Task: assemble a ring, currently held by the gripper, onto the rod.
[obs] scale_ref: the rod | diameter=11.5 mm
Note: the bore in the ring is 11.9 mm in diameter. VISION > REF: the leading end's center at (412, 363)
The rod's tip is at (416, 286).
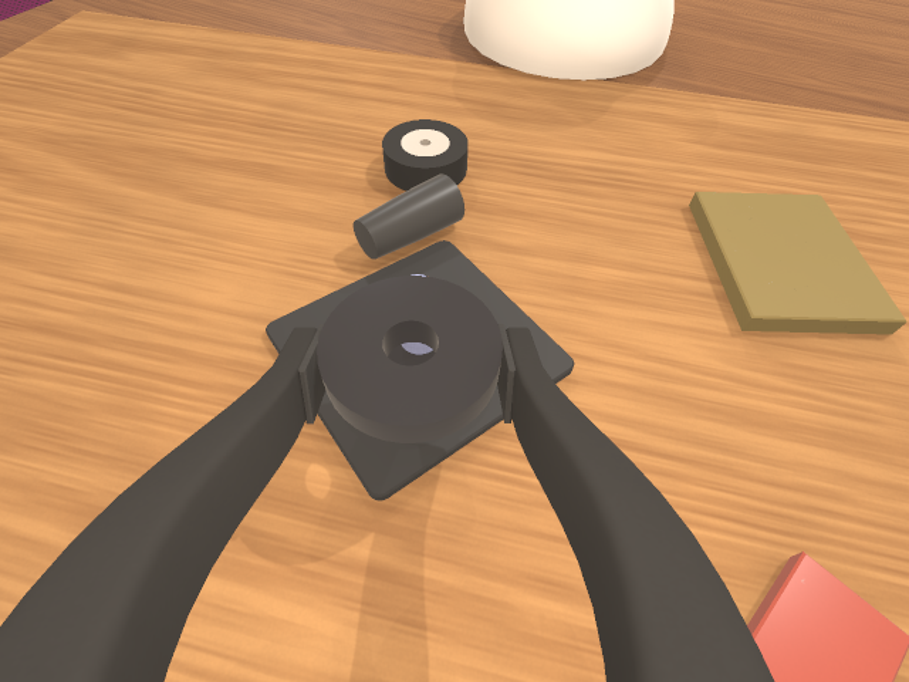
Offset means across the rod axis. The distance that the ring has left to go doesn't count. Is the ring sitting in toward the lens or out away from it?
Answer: in
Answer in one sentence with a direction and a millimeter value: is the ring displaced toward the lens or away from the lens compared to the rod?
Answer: It is displaced 27 mm toward the lens.
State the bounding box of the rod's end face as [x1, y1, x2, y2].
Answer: [400, 274, 433, 299]
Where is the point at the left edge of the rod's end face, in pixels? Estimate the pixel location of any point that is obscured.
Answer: (400, 287)
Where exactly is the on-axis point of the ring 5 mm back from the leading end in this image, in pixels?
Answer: (411, 350)
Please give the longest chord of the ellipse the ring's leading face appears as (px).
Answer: 175 px
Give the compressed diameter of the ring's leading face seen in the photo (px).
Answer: 144 px
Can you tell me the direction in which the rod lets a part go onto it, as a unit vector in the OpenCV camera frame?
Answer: [-0.02, 0.60, 0.80]
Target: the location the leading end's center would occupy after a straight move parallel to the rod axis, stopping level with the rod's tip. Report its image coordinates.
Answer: (413, 373)
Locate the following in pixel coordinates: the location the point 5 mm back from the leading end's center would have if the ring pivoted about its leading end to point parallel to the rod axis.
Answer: (411, 350)
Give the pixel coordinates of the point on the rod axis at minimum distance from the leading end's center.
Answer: (416, 275)
